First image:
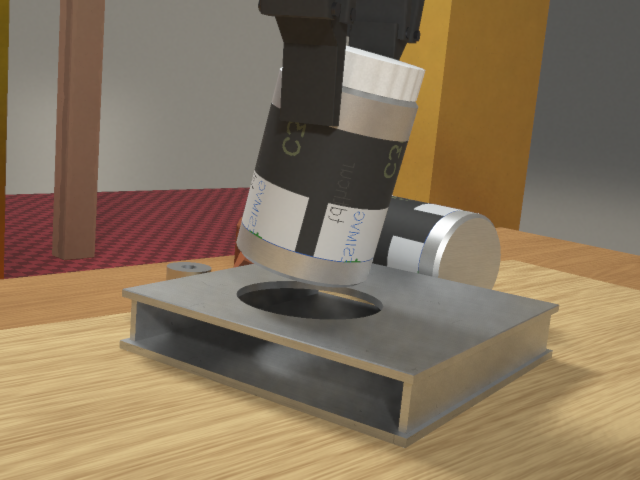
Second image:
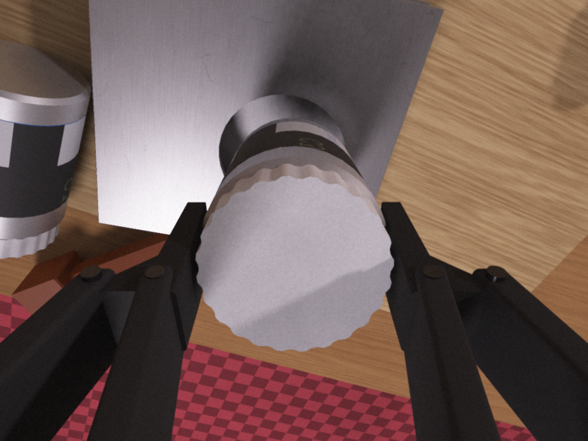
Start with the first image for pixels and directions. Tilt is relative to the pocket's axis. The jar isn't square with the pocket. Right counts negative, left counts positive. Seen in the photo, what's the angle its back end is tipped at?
-10°

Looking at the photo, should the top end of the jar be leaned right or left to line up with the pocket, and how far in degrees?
Left, 10°

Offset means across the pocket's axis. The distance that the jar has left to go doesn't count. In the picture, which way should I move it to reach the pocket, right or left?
right

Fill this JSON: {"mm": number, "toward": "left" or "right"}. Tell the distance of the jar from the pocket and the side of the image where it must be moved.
{"mm": 4.8, "toward": "right"}

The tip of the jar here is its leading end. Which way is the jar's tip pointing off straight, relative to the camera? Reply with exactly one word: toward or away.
away

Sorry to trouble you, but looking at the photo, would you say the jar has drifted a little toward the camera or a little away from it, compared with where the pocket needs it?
toward

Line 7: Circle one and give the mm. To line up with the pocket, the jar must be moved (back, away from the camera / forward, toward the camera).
Back, away from the camera, 3.1 mm

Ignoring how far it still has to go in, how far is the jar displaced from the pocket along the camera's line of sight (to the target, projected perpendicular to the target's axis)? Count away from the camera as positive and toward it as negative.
-3.1 mm
